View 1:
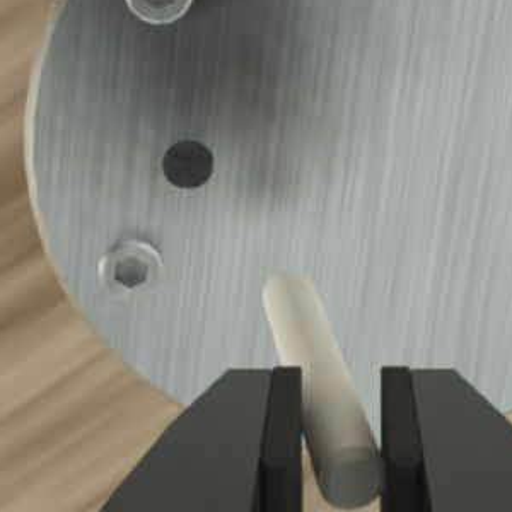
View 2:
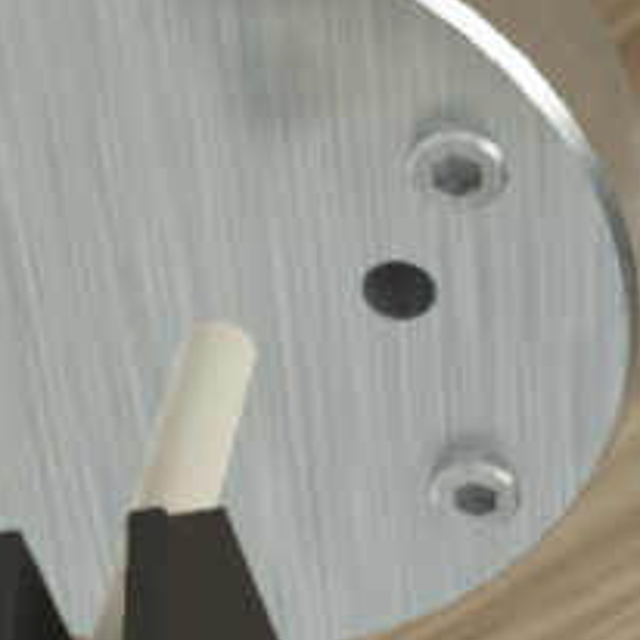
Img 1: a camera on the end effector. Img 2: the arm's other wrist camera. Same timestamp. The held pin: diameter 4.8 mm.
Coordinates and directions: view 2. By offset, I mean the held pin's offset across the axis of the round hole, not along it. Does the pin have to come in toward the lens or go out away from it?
out
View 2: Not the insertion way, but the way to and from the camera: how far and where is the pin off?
4.3 mm too close to the camera
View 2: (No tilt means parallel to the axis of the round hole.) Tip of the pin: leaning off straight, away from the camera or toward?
Toward
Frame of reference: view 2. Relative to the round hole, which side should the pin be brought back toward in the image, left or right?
Right
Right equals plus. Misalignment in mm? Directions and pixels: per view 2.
-10.8 mm
